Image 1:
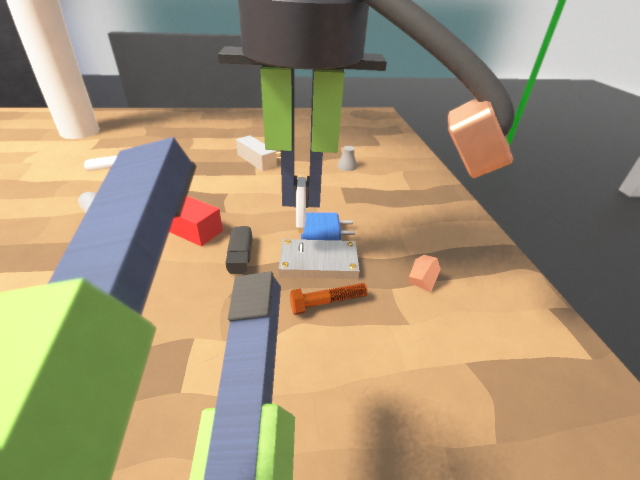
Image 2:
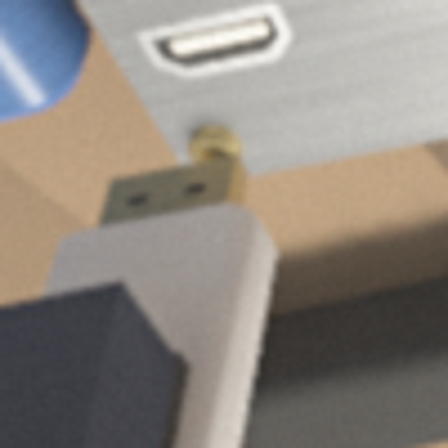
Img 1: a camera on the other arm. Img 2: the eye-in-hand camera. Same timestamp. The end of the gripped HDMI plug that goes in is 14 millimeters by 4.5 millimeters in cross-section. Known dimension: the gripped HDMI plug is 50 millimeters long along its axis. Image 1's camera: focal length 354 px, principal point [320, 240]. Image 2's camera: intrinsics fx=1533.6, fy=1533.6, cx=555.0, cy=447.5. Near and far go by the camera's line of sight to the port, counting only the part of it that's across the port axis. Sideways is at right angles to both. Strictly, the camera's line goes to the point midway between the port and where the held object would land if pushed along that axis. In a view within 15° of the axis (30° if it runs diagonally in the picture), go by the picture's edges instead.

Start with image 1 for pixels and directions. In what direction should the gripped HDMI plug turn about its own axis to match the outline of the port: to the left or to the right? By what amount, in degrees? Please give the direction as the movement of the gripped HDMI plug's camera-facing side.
0°
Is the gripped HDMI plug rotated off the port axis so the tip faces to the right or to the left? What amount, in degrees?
0°
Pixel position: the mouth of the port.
[301, 247]
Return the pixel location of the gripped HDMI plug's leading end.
[301, 229]
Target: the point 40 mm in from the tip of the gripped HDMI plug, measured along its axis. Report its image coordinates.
[301, 192]
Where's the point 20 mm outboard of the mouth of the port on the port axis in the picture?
[301, 230]
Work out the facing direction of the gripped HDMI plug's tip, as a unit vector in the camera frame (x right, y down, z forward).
[-0.04, 0.79, 0.61]
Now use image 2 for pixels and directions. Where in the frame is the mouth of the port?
[218, 43]
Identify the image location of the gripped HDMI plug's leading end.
[184, 180]
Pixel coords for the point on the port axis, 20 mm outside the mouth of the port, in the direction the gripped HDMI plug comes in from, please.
[187, 170]
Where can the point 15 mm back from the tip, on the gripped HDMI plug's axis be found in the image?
[156, 290]
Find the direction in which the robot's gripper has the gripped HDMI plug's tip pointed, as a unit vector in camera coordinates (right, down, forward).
[0.03, -0.80, 0.60]
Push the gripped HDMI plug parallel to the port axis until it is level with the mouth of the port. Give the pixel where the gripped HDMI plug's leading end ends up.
[218, 43]
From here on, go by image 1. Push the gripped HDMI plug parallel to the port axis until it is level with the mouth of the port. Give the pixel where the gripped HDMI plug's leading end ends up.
[301, 247]
